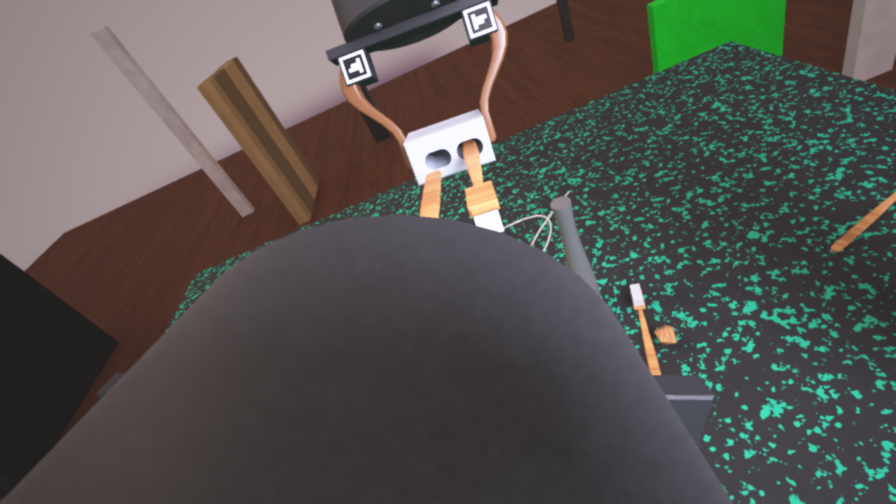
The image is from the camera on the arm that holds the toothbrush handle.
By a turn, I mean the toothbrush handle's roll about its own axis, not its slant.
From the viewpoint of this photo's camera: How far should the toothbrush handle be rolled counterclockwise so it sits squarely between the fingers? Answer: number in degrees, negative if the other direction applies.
-19
